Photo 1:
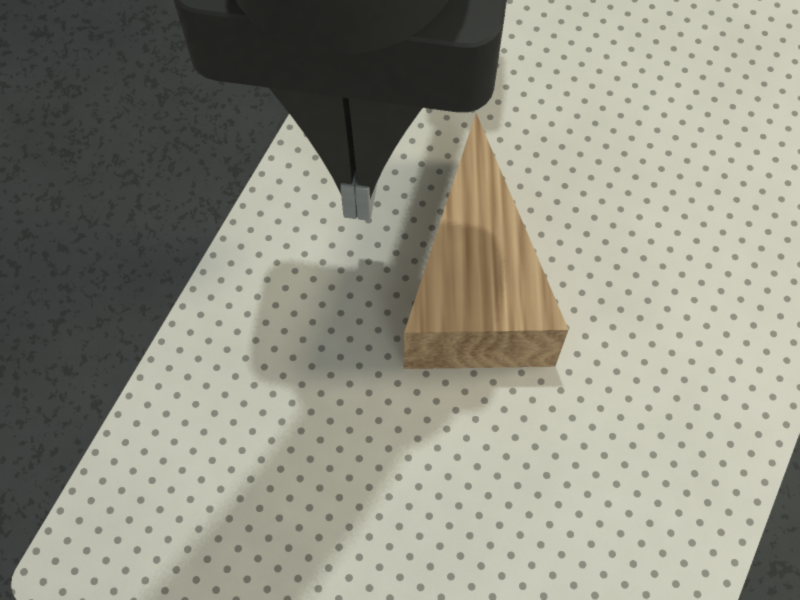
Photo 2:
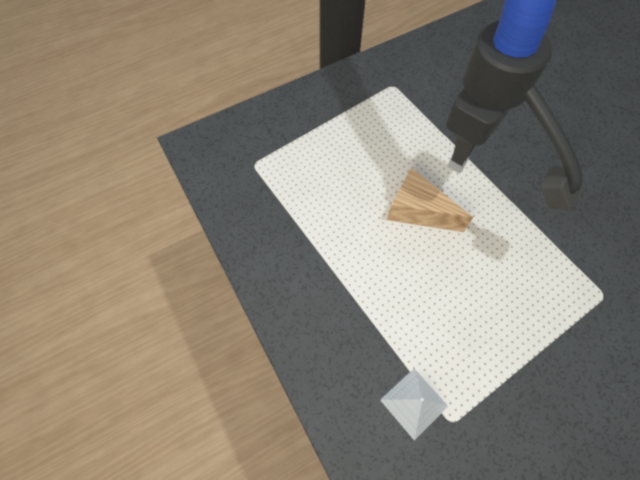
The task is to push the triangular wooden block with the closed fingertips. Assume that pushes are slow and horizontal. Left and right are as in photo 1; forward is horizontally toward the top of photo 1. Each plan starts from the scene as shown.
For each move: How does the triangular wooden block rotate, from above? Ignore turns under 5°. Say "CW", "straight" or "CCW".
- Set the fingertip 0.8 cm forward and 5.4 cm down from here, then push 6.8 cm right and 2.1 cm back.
CW
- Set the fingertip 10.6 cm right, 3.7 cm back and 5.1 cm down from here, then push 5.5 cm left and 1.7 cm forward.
CW
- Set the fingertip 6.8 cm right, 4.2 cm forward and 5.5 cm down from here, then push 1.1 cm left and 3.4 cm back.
CCW
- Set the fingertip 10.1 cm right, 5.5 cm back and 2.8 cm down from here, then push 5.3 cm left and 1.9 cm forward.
CW
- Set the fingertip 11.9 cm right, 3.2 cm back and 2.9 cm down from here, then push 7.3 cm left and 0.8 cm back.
CW
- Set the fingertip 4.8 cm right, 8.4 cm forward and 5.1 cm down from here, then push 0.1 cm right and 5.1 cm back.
straight
